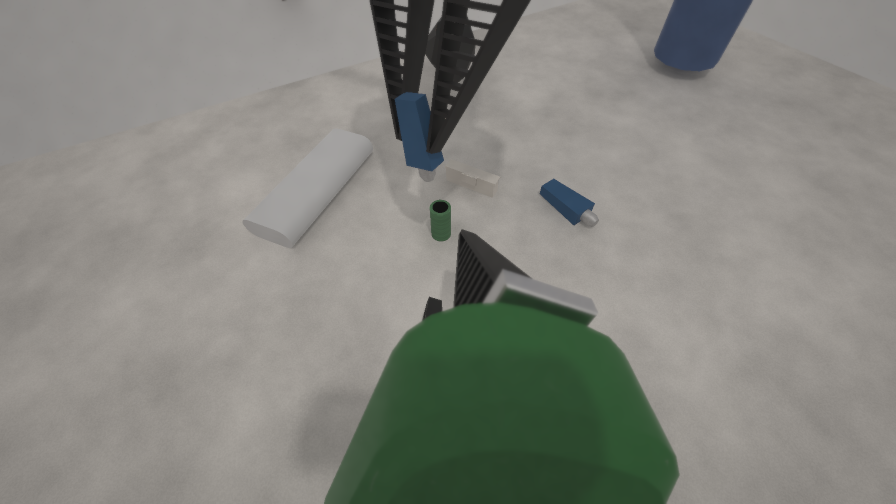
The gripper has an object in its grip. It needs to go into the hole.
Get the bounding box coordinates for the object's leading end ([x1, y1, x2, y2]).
[423, 175, 434, 181]
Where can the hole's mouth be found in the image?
[440, 207]
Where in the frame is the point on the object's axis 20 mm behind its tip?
[421, 145]
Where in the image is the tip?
[428, 178]
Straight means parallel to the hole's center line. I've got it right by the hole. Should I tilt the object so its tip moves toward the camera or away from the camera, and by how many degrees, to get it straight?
Tip away from the camera, 10.8°
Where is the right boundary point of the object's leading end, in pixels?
[434, 178]
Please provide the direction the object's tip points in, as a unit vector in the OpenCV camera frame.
[0.16, 0.72, 0.68]
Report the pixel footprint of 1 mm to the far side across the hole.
1.2
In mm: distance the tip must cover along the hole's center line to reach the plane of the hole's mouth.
30.1 mm
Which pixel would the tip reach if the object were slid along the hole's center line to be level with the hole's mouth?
[431, 215]
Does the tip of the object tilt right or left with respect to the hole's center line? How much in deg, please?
8.2° right
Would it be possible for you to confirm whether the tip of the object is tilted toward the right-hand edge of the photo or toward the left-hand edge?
It is tilted toward the right-hand edge.
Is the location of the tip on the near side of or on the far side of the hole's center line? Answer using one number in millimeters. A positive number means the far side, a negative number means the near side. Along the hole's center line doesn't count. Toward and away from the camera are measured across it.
-6.9
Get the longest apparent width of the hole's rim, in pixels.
16
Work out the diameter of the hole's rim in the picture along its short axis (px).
12
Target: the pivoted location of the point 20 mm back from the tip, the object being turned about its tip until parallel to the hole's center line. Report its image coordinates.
[426, 149]
